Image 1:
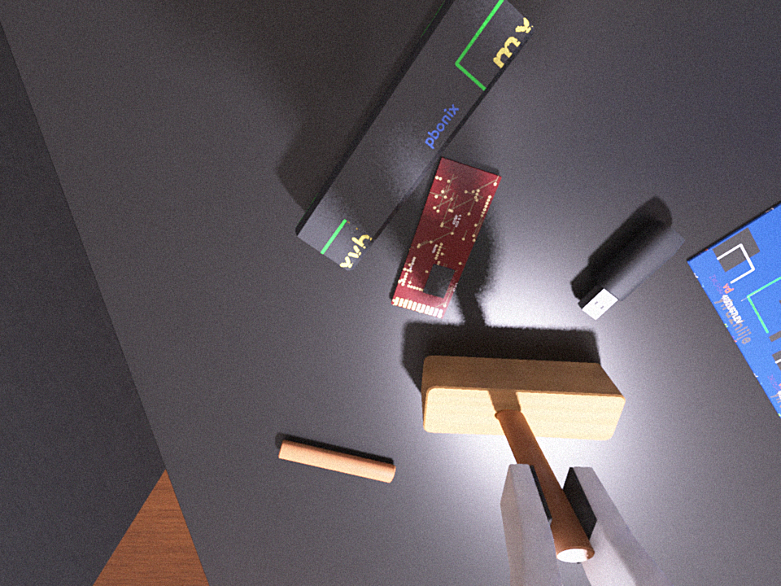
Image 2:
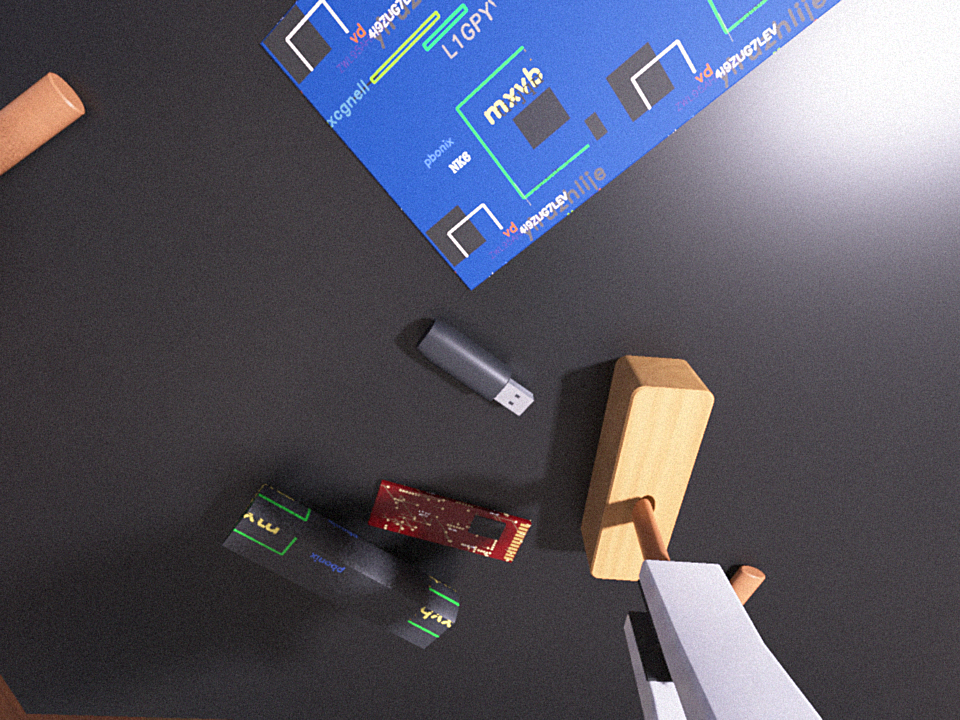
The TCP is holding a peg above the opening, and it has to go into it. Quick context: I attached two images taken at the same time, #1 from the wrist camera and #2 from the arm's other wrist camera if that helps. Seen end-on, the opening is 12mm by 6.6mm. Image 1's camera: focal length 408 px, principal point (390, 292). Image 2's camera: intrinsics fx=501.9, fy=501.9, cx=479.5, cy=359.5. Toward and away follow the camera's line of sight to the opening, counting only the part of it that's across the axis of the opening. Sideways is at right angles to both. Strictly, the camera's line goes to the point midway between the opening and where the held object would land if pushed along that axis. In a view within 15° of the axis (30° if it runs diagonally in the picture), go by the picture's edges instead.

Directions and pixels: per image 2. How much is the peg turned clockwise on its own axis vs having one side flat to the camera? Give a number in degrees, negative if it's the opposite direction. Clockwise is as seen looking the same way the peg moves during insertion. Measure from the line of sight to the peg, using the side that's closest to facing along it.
+24.3
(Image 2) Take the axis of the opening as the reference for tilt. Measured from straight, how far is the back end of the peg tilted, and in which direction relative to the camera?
4.7°, toward the camera
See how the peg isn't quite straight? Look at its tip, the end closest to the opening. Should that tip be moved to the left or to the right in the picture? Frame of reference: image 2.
Left
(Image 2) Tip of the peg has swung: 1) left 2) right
2
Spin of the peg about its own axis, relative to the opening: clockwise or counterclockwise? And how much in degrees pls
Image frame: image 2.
counterclockwise, 0.5 deg
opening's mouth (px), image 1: (508, 415)
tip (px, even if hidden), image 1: (510, 415)
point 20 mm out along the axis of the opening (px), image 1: (520, 452)
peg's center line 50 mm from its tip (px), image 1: (558, 518)
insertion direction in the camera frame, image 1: [0.02, -0.44, 0.90]
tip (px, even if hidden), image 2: (641, 511)
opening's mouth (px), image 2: (644, 508)
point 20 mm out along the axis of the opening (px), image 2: (662, 553)
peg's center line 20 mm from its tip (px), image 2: (654, 553)
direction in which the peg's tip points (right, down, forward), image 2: [0.09, -0.38, 0.92]
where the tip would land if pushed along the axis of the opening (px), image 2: (639, 508)
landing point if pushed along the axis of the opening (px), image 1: (509, 412)
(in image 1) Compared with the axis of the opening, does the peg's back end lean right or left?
right
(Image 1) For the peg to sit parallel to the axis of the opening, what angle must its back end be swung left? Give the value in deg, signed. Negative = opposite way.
+4.5
